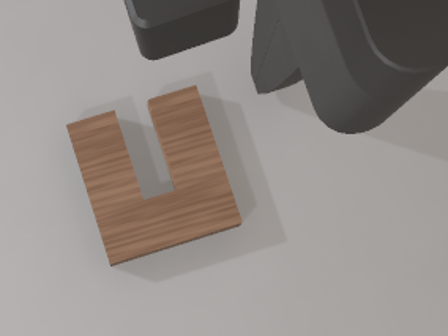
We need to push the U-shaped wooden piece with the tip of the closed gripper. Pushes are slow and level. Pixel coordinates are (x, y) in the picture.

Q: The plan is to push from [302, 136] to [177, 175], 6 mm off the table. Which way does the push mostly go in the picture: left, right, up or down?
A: left

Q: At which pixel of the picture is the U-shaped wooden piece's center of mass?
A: [154, 180]

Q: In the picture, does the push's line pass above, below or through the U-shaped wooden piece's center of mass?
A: Through it

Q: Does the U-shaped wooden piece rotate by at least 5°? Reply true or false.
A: false
